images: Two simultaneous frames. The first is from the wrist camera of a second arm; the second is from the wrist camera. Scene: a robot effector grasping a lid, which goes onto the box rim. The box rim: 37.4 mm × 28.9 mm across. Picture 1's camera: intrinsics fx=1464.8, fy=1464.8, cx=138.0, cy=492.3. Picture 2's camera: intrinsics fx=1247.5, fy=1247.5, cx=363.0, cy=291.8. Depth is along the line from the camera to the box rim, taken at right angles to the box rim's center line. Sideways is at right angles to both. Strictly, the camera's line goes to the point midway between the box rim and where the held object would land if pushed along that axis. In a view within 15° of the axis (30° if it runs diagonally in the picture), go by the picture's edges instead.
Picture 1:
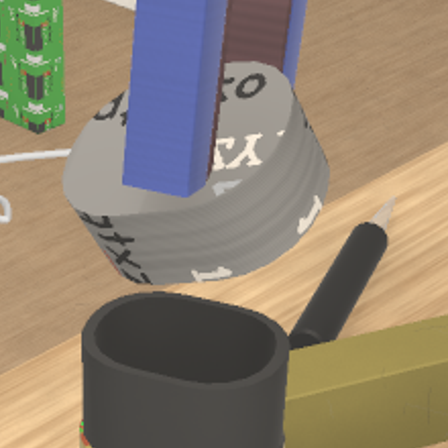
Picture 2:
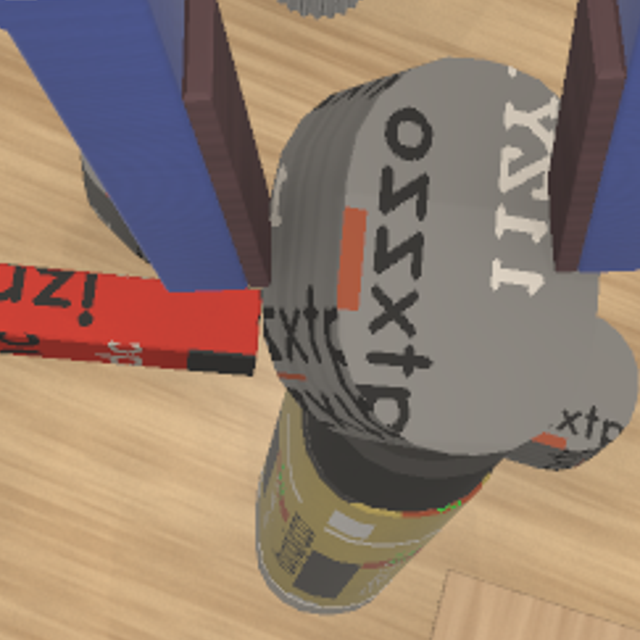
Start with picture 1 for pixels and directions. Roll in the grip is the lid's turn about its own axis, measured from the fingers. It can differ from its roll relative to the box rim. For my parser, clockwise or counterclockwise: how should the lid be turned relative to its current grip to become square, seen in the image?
counterclockwise
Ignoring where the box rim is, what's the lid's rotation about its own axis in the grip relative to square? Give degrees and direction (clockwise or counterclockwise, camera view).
9° clockwise
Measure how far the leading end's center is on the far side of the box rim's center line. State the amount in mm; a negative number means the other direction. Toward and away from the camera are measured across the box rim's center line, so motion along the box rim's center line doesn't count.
7
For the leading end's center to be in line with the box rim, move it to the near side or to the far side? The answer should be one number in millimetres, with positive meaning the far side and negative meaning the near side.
-7
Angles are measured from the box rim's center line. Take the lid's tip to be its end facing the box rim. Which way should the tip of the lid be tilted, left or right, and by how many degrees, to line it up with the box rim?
Left, 26 degrees
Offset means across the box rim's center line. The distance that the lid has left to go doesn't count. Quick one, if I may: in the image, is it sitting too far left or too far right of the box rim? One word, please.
right
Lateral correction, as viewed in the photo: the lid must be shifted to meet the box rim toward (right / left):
Left
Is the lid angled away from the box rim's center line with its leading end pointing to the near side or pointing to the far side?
far side
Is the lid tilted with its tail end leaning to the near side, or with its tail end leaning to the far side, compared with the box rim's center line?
near side
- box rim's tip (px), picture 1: (185, 338)
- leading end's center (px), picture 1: (216, 210)
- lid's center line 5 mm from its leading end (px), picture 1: (204, 190)
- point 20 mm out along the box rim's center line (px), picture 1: (188, 239)
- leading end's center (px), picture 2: (392, 262)
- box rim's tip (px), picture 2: (428, 341)
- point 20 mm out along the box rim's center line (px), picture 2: (460, 284)
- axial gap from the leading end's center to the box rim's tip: 22 mm
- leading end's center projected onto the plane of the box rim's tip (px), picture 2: (365, 327)
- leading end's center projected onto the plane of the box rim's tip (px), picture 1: (211, 317)
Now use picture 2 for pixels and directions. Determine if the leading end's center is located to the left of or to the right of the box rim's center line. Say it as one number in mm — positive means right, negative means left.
-8
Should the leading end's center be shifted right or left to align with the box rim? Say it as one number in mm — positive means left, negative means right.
-8
